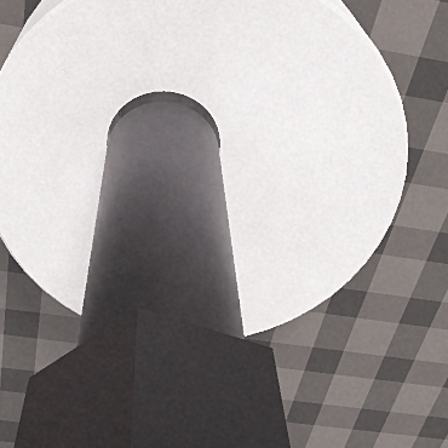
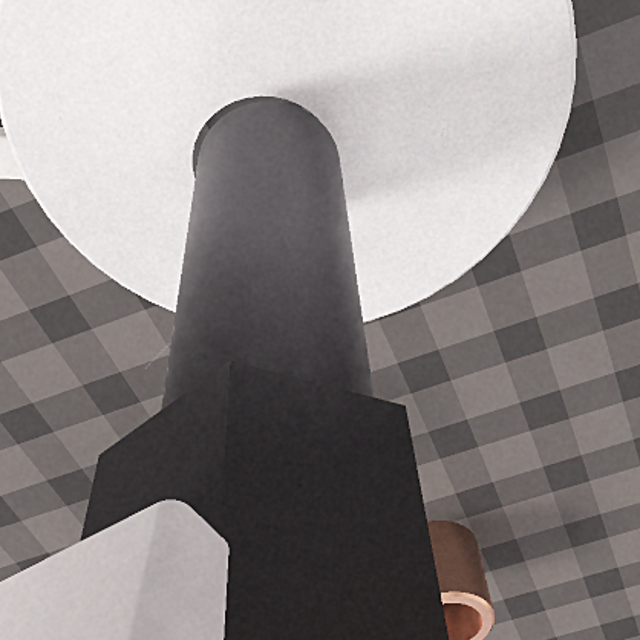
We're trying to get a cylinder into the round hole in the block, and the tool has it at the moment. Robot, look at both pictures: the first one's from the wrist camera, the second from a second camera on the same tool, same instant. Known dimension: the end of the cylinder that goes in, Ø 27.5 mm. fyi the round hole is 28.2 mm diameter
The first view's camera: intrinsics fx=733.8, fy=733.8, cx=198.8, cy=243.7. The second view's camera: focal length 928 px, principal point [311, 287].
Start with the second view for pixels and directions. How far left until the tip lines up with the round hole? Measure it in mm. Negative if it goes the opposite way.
1.0
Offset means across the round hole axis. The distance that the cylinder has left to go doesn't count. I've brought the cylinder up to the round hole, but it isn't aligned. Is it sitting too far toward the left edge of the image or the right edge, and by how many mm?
The right edge, 1.0 mm
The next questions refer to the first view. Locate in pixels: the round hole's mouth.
[163, 145]
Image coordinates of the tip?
[163, 150]
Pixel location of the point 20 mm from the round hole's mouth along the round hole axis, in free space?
[163, 183]
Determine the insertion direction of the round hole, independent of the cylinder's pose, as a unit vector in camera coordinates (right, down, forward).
[-0.04, -0.55, 0.83]
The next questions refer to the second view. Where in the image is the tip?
[269, 164]
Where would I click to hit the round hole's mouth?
[264, 163]
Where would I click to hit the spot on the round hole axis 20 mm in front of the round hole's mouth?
[263, 213]
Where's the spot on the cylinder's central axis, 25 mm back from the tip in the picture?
[269, 227]
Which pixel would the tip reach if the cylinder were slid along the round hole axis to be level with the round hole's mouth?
[269, 161]
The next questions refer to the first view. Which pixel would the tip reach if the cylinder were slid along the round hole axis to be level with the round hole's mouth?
[163, 148]
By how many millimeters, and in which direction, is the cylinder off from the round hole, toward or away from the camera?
1.1 mm away from the camera
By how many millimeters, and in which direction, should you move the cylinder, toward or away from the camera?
1.1 mm toward the camera
